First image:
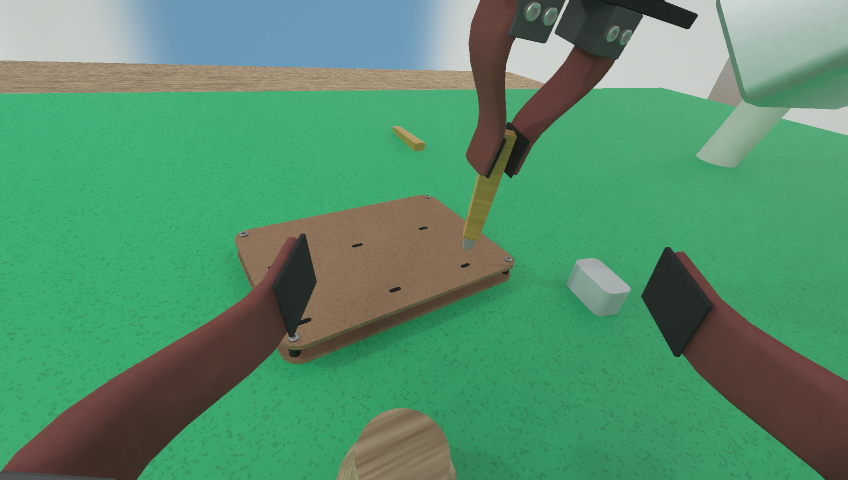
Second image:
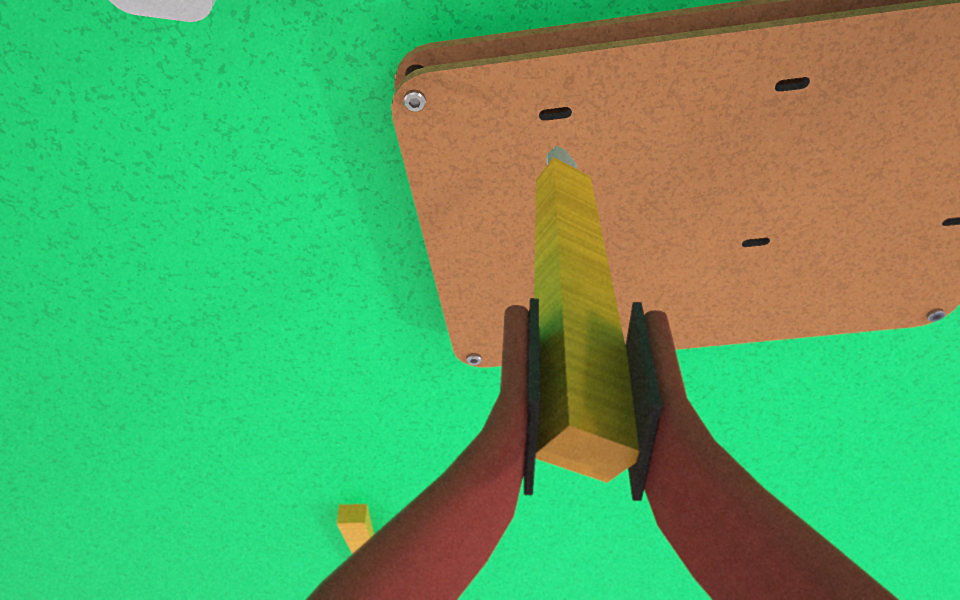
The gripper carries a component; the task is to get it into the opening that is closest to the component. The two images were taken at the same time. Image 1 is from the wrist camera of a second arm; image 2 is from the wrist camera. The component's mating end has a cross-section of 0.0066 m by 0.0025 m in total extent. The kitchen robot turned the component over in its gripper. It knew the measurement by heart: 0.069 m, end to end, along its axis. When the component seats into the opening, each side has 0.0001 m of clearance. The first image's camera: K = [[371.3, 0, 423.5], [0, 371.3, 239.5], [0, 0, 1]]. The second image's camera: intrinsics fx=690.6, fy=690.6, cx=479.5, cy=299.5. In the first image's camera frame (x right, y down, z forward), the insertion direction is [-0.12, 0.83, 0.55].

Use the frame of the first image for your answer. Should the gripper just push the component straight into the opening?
Not yet. Swing the component's tail end 4 degrees left, pivoting on its tip. Turn it 37 degrees counterclockwise, as seen from its tail end. Shift the component 1 mm right and 1 mm closer to the camera. Then slide it straight in.
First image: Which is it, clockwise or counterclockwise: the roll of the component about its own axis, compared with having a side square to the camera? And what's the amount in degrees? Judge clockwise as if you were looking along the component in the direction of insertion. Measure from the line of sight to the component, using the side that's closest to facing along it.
Hard to tell from this view: probably between 4 degrees counterclockwise and 40 degrees counterclockwise. I'd look again from closer, or from another side.
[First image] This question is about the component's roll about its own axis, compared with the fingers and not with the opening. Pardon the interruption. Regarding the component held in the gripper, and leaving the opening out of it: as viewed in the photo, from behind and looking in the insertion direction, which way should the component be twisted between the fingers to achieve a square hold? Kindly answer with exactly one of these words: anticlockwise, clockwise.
anticlockwise
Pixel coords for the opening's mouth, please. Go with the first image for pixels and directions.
[465, 265]
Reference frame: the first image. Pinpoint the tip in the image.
[466, 249]
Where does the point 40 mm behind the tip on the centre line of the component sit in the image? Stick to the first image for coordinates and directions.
[485, 187]
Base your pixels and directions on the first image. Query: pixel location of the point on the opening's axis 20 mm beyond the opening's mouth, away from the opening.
[471, 236]
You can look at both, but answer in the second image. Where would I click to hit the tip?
[560, 150]
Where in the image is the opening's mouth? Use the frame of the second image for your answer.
[555, 113]
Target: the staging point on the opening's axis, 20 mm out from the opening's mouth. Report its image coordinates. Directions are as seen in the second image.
[565, 174]
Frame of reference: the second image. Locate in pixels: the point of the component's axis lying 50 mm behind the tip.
[578, 341]
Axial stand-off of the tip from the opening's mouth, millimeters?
10 mm
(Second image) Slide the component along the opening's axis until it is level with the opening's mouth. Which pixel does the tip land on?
[555, 121]
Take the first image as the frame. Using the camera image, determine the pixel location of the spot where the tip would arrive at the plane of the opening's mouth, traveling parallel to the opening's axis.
[463, 263]
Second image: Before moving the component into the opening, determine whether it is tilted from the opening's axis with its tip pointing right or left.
right
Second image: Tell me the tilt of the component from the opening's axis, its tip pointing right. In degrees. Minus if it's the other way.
2
